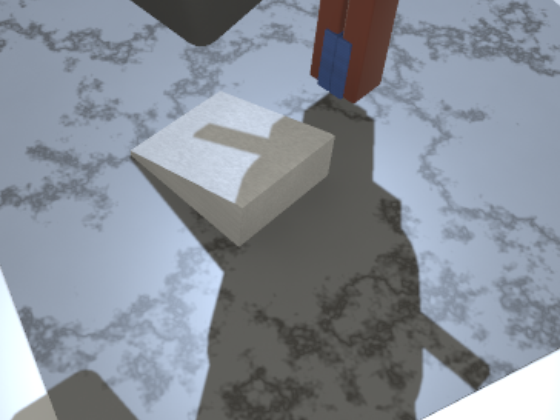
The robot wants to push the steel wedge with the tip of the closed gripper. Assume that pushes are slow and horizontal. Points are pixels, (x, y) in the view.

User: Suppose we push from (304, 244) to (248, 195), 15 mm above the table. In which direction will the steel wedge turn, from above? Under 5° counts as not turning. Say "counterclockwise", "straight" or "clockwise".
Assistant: clockwise
